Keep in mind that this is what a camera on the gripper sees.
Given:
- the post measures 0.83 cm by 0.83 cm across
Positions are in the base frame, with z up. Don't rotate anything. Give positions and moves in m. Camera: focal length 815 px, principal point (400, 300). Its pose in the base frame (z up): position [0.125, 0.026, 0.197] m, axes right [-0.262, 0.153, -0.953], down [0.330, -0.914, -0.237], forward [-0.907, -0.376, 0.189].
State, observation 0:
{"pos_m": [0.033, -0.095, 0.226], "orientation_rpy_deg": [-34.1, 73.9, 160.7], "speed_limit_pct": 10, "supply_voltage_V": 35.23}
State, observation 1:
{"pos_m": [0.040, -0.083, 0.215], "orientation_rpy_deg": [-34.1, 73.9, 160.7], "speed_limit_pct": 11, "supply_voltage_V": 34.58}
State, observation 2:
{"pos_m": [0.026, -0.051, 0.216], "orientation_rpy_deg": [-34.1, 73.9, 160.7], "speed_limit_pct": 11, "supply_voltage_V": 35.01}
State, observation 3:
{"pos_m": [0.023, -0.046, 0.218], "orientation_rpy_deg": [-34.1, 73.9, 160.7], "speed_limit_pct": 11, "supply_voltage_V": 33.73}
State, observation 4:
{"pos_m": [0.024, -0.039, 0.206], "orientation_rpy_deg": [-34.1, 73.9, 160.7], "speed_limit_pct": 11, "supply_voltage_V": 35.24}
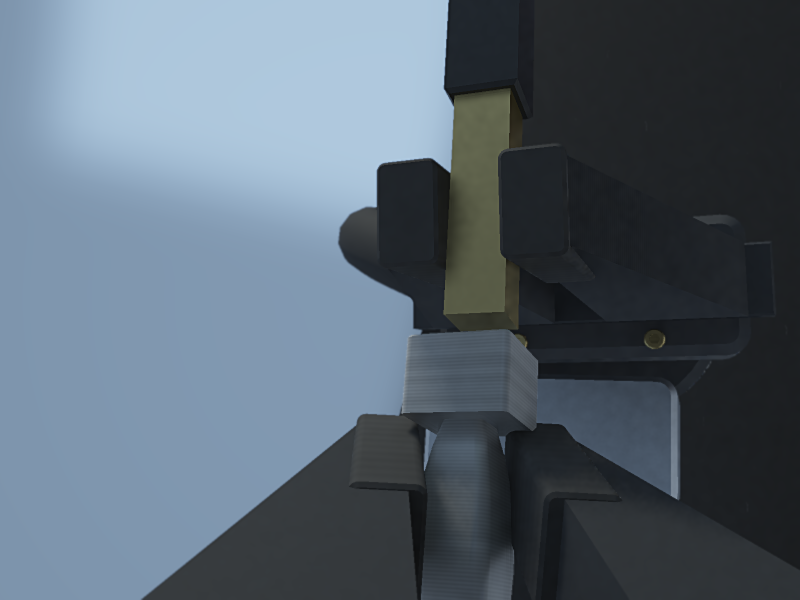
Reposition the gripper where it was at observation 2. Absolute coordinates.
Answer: [0.026, -0.051, 0.216]
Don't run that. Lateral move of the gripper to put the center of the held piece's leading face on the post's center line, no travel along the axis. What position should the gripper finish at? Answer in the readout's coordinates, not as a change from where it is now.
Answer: [0.028, -0.035, 0.205]
